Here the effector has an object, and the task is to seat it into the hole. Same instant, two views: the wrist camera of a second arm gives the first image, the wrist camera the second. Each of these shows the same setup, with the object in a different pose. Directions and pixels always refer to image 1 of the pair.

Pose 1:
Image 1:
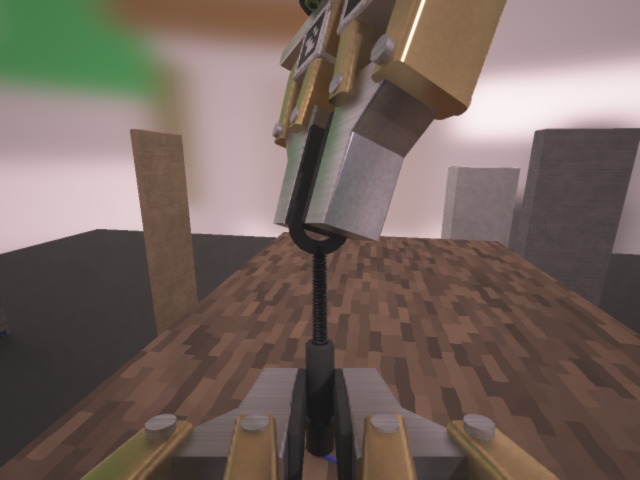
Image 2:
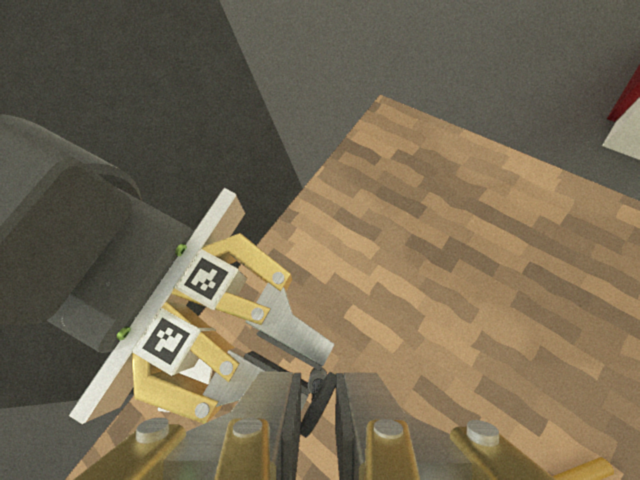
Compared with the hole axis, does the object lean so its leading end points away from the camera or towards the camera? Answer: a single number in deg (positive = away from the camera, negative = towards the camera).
+0.1
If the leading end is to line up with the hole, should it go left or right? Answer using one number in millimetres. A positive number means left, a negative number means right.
0.0
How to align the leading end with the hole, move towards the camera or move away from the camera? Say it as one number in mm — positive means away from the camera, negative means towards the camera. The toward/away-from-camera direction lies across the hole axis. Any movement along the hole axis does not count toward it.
0.0

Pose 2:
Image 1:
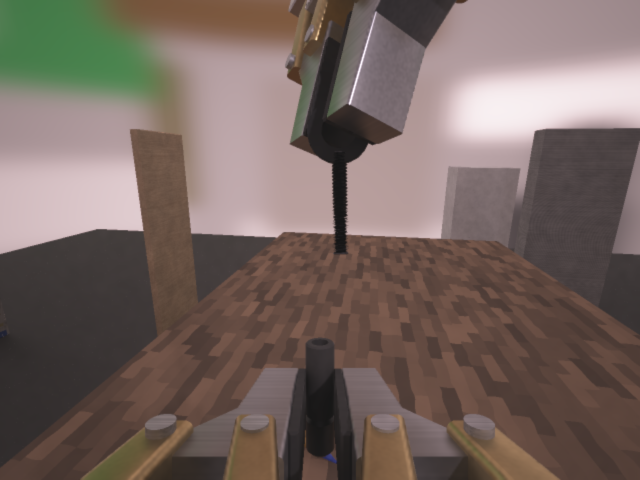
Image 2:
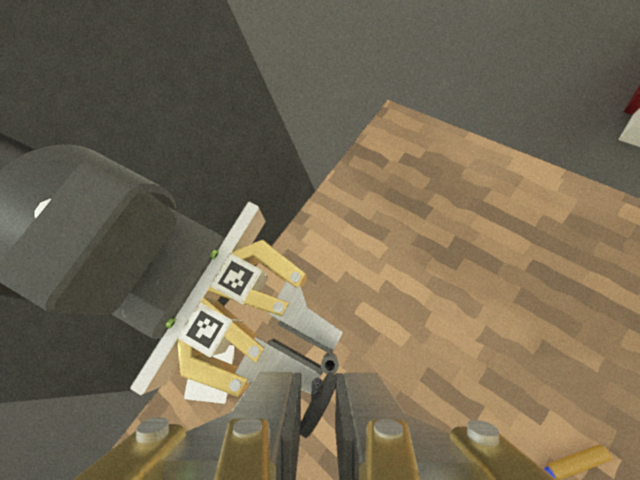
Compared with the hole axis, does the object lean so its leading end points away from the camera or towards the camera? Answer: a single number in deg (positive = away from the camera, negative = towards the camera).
-2.9
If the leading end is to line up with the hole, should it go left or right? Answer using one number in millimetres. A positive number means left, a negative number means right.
+5.3
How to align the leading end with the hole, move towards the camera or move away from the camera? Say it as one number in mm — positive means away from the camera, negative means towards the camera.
+1.7
